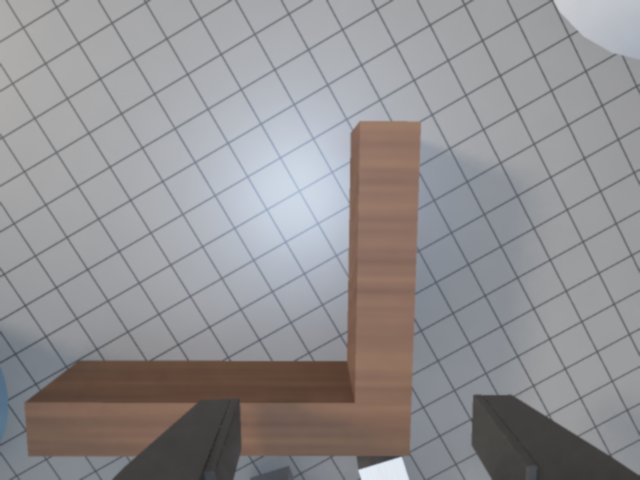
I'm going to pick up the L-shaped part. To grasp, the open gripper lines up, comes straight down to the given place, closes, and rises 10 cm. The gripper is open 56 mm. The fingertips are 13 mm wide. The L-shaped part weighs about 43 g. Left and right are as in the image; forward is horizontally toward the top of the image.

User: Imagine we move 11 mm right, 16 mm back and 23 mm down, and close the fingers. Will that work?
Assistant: No.
